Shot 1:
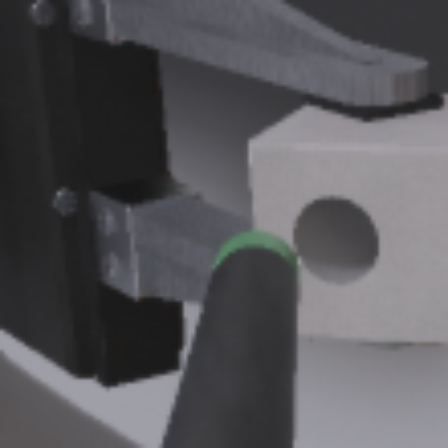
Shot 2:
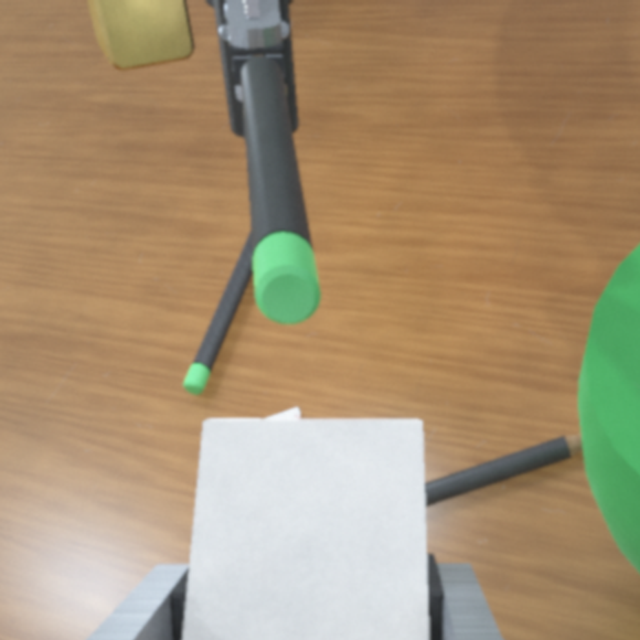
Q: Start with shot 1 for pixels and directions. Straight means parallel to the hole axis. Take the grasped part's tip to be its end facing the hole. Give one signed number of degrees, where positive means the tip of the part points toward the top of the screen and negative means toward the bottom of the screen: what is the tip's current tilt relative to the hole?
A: -8

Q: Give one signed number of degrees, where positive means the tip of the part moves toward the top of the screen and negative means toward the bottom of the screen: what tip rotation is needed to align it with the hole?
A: 8

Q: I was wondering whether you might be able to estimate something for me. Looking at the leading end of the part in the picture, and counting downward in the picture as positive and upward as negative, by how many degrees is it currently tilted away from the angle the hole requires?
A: +8°

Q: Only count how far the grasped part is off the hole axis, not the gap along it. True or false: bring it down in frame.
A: True

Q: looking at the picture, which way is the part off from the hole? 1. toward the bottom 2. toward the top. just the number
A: 2

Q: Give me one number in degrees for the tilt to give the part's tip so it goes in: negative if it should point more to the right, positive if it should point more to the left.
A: -20°

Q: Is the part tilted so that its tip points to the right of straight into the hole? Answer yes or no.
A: no
